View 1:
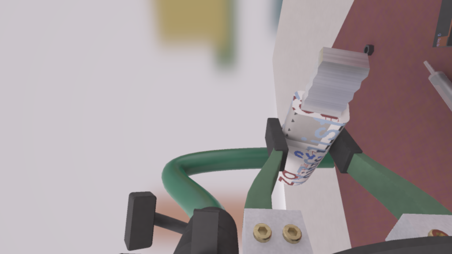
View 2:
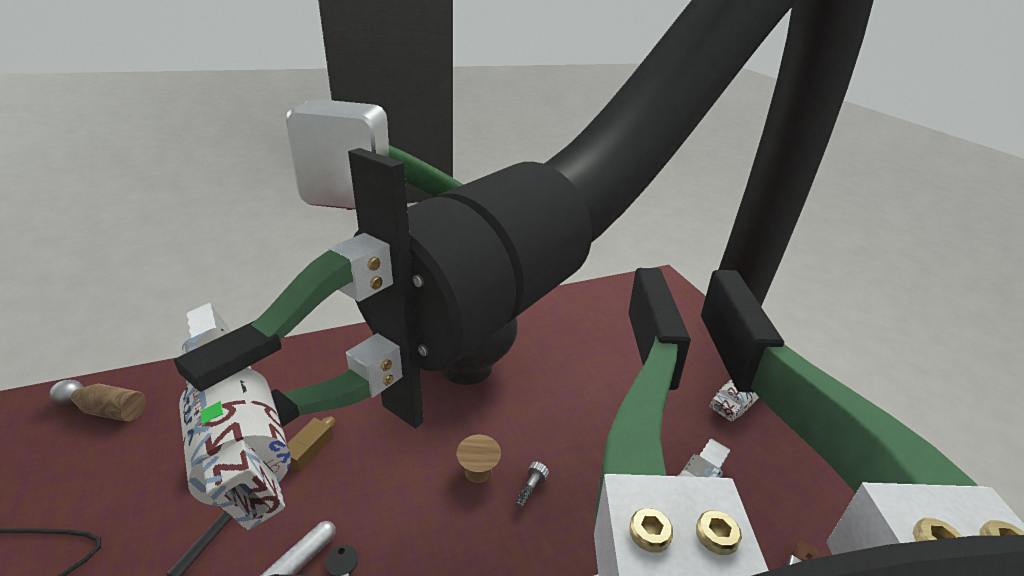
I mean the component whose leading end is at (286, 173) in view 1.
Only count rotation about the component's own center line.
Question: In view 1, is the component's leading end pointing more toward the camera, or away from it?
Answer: Away

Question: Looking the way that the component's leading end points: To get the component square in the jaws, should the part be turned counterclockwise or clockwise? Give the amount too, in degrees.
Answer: 14° counterclockwise

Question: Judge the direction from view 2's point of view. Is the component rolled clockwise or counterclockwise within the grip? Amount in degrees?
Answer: 14° counterclockwise

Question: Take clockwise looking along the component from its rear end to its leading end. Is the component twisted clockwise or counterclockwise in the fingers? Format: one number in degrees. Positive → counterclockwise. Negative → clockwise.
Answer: -14
